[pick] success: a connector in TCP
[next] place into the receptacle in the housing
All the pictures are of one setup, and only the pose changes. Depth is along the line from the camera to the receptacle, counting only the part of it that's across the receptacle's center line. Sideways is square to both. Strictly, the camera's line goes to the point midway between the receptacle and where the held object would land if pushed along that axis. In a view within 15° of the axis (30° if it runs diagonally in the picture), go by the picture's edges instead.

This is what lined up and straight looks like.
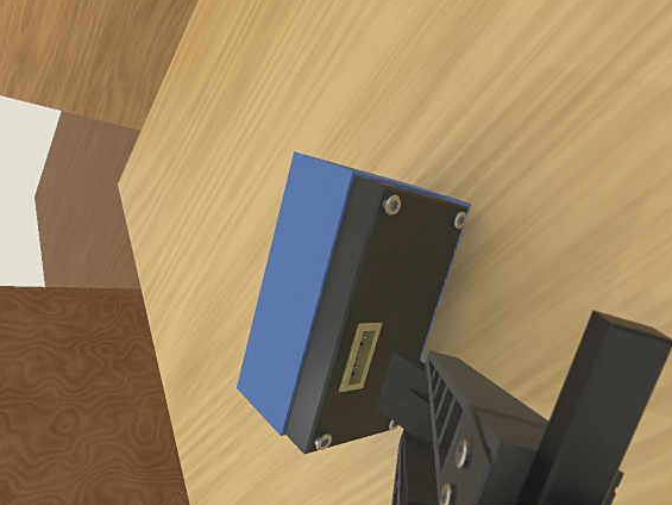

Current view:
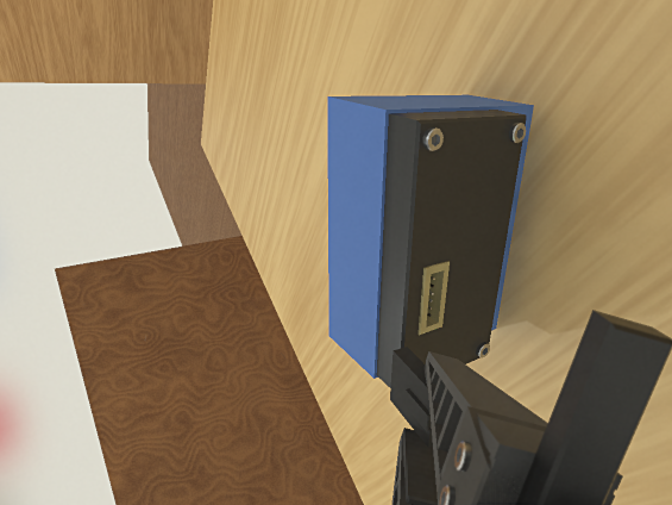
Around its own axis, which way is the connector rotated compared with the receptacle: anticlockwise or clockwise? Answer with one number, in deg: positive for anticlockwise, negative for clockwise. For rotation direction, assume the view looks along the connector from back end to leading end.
0

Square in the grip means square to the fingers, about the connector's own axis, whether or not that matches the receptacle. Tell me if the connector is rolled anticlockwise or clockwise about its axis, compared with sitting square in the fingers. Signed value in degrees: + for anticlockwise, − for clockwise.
18

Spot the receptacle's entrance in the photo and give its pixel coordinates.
[434, 299]

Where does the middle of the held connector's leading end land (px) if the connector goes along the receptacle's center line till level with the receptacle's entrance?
[389, 365]

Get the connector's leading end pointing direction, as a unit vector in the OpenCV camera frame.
[-0.49, -0.40, 0.77]

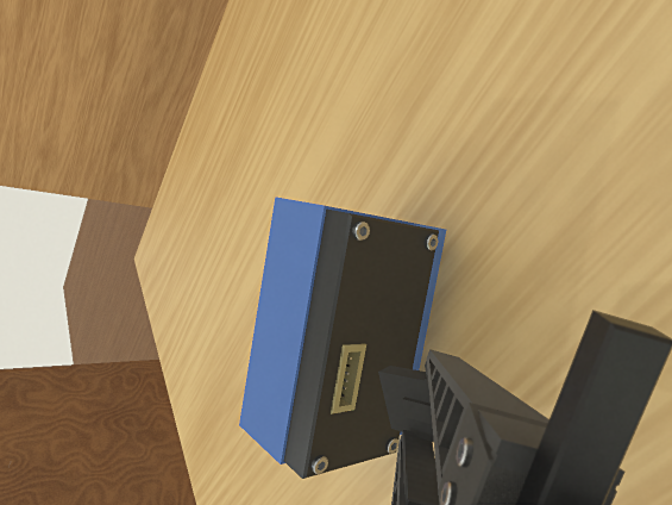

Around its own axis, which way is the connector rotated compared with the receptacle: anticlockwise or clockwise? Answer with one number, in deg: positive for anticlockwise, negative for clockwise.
18

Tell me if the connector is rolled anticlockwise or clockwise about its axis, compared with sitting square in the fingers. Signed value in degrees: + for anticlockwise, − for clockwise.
20

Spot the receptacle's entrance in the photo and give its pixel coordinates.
[349, 379]

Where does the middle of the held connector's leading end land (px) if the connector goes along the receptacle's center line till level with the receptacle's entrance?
[350, 373]

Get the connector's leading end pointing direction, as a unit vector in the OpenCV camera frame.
[-0.65, 0.04, 0.76]

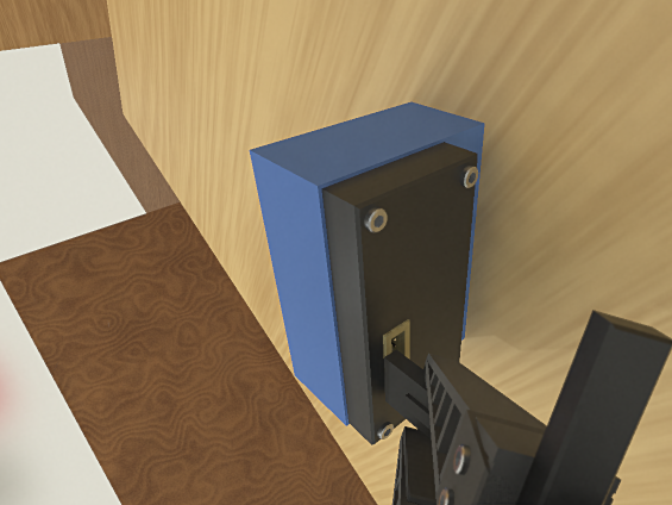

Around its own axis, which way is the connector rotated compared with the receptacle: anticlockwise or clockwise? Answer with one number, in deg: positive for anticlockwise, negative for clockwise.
-1

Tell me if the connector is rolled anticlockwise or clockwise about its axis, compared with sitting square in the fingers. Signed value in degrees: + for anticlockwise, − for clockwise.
27

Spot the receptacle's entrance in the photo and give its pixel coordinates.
[398, 357]

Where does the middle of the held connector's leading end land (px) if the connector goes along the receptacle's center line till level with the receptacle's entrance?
[389, 375]

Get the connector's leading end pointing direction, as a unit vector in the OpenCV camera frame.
[-0.68, -0.41, 0.61]
